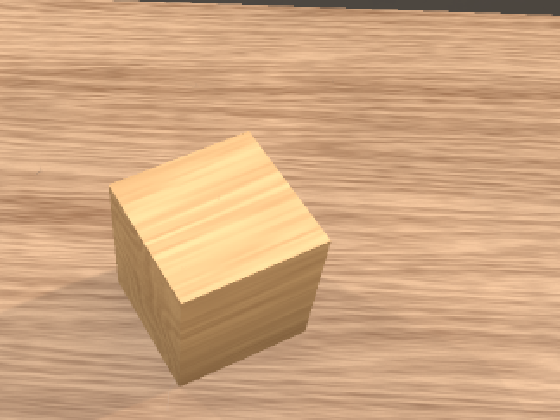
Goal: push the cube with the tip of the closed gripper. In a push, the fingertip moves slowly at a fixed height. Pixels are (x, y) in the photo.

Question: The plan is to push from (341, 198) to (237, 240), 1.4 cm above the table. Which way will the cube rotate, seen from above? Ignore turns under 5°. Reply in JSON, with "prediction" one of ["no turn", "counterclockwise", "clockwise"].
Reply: {"prediction": "counterclockwise"}
